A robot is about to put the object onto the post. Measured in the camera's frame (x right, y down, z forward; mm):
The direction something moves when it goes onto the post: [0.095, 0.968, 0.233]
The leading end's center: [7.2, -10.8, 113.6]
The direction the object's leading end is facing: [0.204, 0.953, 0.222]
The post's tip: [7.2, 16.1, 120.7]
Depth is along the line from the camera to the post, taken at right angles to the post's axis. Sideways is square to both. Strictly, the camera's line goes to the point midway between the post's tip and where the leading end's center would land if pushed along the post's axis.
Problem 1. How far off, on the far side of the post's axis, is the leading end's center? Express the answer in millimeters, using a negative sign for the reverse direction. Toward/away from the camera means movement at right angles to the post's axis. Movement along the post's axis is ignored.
-1

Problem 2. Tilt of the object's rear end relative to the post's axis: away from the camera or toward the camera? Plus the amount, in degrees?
0°

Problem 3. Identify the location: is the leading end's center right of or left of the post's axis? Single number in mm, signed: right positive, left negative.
3

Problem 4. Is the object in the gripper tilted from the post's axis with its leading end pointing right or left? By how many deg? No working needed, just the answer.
6° right
